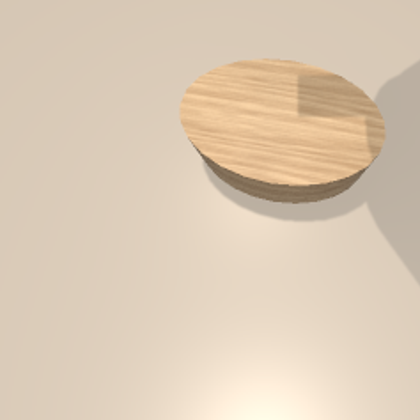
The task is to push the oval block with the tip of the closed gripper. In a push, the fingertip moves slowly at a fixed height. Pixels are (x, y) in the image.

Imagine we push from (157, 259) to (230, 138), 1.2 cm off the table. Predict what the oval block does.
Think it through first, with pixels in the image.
In the image, it goes mostly up.
The center of mass is at (282, 138). Projected to the push's height, it's at (282, 145).
The push's line passes left of the center of mass.
Pushing up, left of the center of mass, turns it clockwise.
Answer: It slides, and turns clockwise by about 35° (seen from above).
